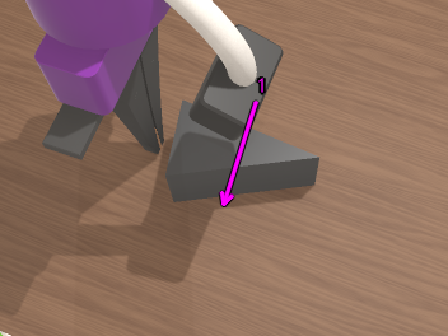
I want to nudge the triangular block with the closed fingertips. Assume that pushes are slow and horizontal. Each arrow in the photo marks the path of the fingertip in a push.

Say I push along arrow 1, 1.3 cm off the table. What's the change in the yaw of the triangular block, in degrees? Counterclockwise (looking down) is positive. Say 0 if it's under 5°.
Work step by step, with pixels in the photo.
The push goes from (255, 102) to (223, 204).
In the photo, it goes mostly down.
The center of mass is at (224, 158). Projected to the push's height, it's at (224, 164).
The push's line passes right of the center of mass.
Pushing down, right of the center of mass, turns it clockwise.
Answer: -30
